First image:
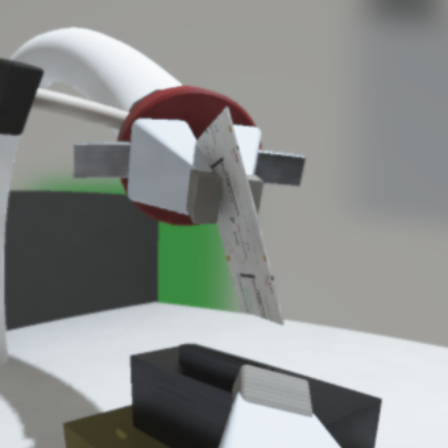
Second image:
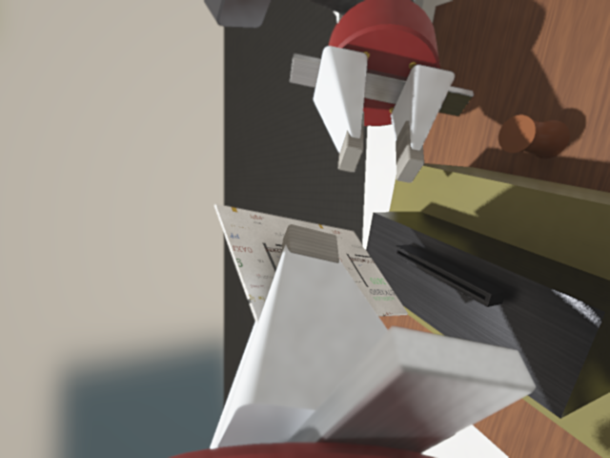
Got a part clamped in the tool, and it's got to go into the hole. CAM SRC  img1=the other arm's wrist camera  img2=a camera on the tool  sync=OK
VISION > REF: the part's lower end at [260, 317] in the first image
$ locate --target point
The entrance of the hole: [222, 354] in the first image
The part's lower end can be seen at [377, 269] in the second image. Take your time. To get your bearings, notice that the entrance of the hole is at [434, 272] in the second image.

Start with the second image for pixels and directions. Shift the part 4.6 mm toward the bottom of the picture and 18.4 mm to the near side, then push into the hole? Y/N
No. Tilt the part's rear end 6° toward the bottom of the picture and 16° to the far side, pivoting on its leading end. Twist it 27° counterclockwise, as seen from its rear end. Then make that move, and guide it straight in.
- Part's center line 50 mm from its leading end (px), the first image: [230, 206]
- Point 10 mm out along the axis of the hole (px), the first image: [222, 334]
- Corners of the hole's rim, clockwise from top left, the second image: [398, 251], [482, 296], [481, 299], [397, 253]
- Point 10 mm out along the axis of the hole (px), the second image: [420, 273]
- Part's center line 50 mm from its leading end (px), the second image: [307, 263]
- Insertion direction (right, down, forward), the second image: [0.88, -0.03, 0.47]
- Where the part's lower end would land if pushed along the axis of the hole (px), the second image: [406, 266]
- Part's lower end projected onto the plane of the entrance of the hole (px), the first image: [258, 361]
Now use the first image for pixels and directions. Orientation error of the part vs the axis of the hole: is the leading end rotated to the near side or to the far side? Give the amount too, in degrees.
Far side, 2°
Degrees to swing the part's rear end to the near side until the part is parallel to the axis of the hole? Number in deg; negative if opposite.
-2
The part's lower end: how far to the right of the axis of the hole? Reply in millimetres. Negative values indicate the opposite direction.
16.5
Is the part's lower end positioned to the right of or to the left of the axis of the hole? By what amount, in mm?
Right, 16.5 mm
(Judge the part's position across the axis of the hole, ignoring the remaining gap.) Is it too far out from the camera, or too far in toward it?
Too far in toward the camera, 9.4 mm.
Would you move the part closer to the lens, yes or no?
No
